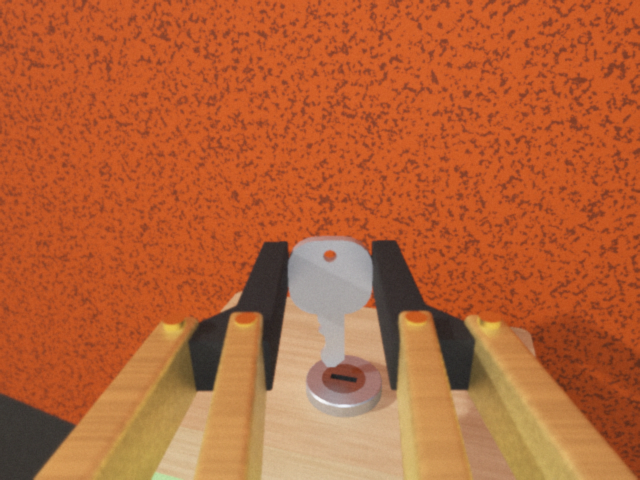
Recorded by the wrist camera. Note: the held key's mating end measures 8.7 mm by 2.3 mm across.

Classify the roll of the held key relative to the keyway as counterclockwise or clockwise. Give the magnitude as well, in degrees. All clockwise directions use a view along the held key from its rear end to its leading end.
counterclockwise, 15°

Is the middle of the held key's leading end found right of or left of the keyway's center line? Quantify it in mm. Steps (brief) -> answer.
Leading end at [331, 364], keyway at [343, 378]
Gap along the axis ≈ 5.2 mm
Pushed straight in, it lands at [331, 377]
Its miss has a component of 12.6 px left
Scale that way ≈ 2.98 px/mm
Offset = 12.6 / 2.98 = 4.2 mm
Answer: left, 4.2 mm

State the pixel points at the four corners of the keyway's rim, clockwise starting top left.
[331, 373], [357, 378], [356, 382], [329, 378]

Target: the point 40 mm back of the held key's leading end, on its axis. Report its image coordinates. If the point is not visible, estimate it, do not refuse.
[330, 256]

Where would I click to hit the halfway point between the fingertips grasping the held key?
[330, 260]

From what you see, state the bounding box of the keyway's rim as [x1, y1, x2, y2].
[329, 373, 357, 382]

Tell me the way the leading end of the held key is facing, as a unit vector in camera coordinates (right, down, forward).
[0.02, 0.91, 0.41]

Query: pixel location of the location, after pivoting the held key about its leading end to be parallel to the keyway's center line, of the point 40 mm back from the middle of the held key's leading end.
[330, 256]

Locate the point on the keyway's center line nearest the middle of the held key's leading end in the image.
[343, 365]
